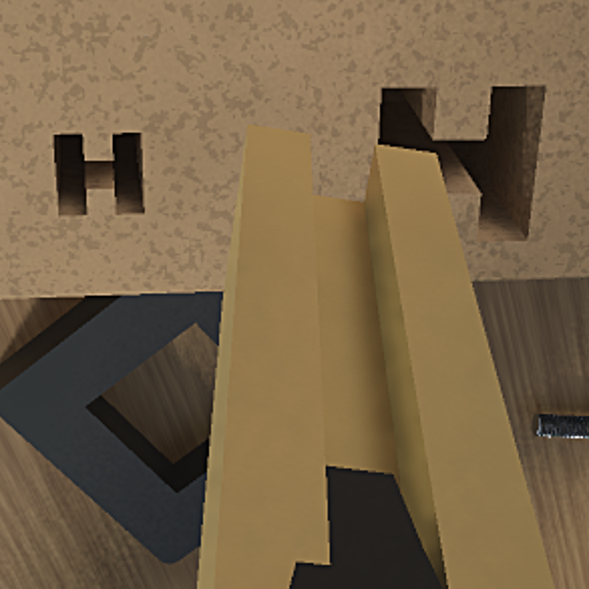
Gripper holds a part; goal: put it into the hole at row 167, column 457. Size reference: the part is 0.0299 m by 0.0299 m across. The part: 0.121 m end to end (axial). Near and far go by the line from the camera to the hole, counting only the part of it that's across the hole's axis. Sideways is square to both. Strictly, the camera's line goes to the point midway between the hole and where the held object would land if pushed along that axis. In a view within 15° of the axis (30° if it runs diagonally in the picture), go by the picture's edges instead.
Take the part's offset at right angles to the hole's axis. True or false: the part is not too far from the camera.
True
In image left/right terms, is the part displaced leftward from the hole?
Yes
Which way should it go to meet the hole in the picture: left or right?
Right
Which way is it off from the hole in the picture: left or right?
Left
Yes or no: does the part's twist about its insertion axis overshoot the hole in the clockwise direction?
Yes
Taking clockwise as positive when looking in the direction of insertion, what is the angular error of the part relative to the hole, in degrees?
7.5°
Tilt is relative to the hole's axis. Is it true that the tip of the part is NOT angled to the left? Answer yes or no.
yes
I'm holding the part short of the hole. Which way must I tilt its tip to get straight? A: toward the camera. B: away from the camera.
A
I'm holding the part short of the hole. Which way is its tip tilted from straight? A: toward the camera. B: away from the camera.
B
